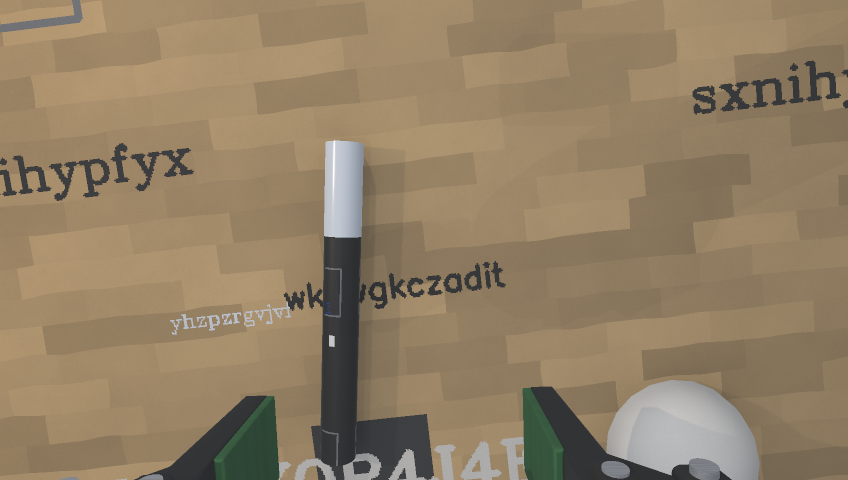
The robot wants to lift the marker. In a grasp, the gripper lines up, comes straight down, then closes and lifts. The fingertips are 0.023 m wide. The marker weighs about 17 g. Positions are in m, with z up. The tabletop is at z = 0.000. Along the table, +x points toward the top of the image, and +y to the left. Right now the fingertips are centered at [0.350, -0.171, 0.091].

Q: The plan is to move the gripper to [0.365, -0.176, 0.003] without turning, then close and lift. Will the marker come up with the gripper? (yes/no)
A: no

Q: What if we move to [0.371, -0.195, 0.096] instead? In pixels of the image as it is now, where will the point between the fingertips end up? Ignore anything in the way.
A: [495, 360]

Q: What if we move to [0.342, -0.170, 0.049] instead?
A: [405, 395]

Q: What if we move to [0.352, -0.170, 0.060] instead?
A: [404, 379]

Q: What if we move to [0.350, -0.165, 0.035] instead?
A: [393, 362]

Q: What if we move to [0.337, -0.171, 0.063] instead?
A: [405, 427]

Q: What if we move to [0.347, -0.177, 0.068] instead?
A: [422, 407]

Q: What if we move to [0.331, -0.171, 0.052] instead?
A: [407, 429]

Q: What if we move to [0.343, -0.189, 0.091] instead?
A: [469, 458]
